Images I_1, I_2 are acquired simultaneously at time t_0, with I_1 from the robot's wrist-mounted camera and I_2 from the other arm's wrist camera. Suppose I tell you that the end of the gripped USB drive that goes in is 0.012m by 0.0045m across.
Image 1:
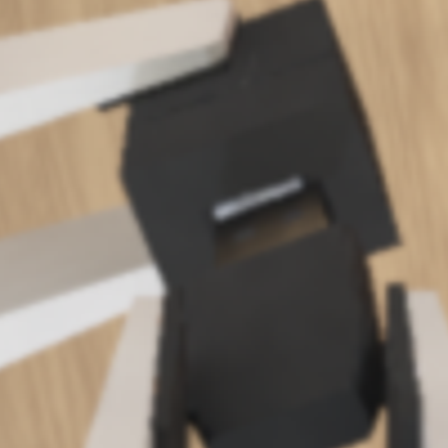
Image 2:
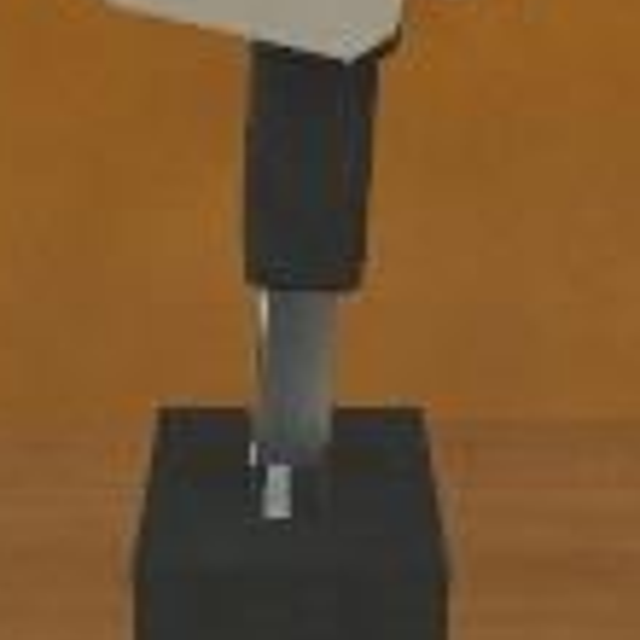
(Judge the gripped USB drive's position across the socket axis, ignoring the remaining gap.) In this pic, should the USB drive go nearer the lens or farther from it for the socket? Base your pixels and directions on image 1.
Farther

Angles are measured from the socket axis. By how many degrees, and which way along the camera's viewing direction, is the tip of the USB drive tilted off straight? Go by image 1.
4° toward the camera

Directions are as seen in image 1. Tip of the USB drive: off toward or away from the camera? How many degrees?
Toward, 4°

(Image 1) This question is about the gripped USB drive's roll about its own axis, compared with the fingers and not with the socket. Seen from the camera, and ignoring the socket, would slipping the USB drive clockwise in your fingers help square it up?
Yes

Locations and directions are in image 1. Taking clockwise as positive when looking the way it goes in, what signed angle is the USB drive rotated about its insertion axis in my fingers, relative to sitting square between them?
-21°

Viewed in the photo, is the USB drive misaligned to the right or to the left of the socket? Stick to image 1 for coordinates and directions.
Right
